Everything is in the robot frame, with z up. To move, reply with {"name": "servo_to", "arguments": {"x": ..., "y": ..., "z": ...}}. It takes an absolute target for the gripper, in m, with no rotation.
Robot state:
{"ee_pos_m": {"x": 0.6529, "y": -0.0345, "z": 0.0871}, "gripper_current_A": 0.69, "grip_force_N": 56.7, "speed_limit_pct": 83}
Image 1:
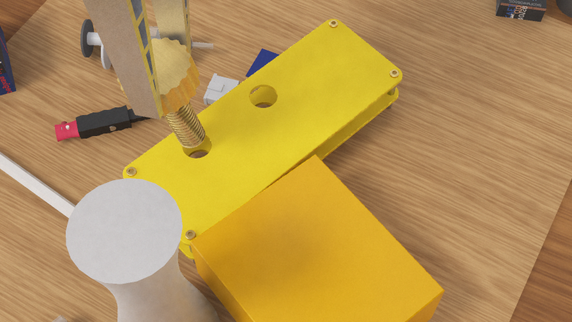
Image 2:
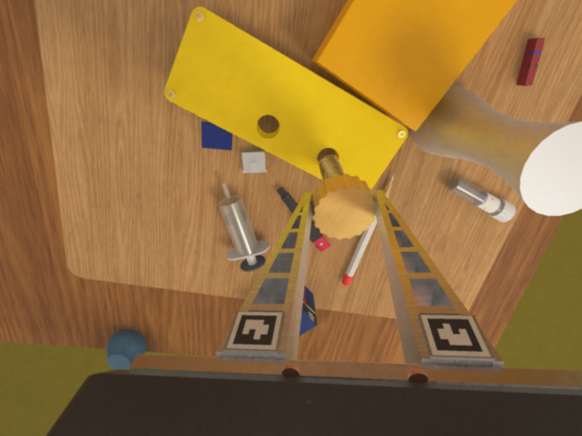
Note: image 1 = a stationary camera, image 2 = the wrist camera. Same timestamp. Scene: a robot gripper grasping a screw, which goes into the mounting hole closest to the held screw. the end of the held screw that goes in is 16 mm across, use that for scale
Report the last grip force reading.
56.7 N
